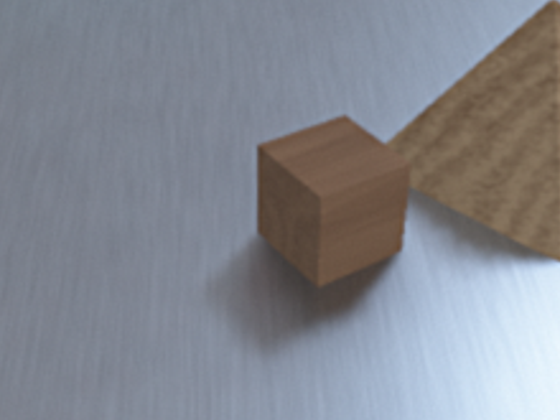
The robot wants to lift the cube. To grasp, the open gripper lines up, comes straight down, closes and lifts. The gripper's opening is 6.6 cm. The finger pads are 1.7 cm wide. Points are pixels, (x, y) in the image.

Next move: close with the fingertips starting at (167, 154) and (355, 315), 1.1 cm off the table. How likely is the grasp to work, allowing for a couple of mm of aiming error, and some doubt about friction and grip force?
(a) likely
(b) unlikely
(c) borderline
c
